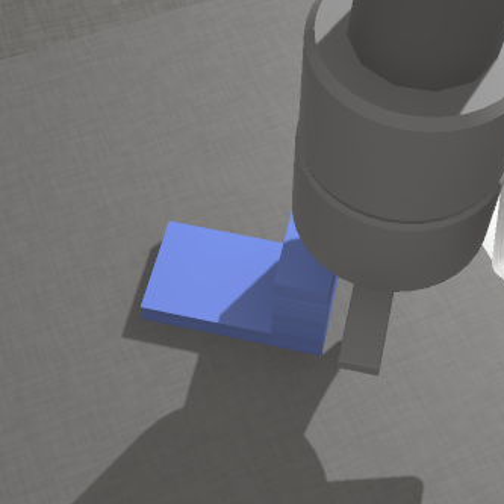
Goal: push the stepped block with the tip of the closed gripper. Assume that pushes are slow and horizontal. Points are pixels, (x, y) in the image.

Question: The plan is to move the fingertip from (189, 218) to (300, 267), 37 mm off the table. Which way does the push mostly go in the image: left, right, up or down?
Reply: right

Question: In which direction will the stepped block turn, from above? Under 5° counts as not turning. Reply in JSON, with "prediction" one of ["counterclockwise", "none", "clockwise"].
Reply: {"prediction": "none"}
